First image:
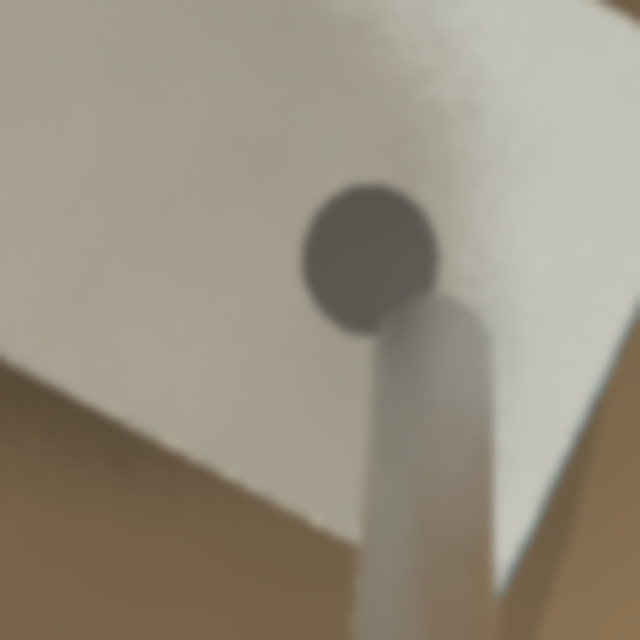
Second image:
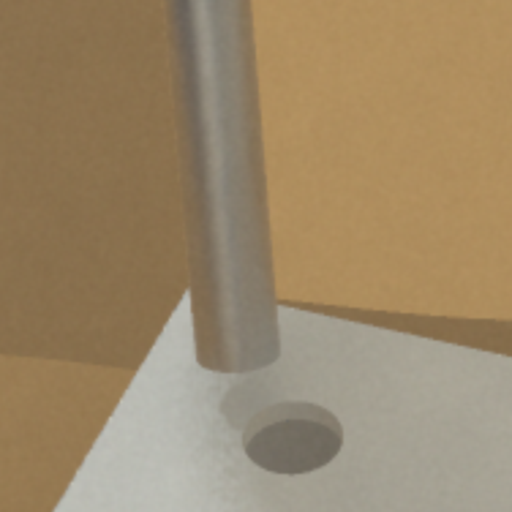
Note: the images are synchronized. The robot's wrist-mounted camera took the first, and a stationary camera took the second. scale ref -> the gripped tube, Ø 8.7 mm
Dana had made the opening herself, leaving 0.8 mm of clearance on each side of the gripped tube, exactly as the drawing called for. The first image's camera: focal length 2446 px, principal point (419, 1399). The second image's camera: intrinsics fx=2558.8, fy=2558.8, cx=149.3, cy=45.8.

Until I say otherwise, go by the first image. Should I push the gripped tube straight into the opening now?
No. Tilt the gripped tube's tail end 19 degrees up in the image, pivoting on its leading end. Move the gripped tube 5 mm left and 6 mm up in the image. Then push it straight in.
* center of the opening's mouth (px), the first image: (370, 261)
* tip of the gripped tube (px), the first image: (432, 356)
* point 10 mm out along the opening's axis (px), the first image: (367, 261)
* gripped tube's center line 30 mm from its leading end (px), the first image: (427, 542)
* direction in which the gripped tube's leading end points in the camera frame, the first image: [0.02, -0.70, 0.72]
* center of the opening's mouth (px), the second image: (292, 437)
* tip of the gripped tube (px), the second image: (238, 354)
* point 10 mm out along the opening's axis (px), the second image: (286, 365)
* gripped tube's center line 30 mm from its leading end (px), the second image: (213, 74)
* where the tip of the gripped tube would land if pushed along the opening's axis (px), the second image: (242, 398)
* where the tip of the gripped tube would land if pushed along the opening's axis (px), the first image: (432, 353)
